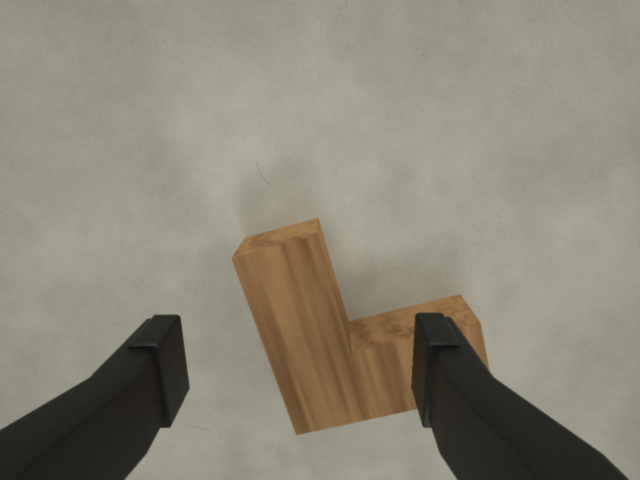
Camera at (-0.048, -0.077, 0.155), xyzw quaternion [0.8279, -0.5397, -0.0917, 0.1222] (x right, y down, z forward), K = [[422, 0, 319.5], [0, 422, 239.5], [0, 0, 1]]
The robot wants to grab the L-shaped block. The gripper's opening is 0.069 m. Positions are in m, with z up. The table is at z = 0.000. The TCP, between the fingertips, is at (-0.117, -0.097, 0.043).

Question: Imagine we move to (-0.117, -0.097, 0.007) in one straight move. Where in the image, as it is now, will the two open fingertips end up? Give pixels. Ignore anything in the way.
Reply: (216, 300) and (394, 299)

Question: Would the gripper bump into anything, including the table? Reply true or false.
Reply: true

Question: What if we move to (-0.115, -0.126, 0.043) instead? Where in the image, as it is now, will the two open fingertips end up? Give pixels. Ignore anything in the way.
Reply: (275, 381) and (499, 380)
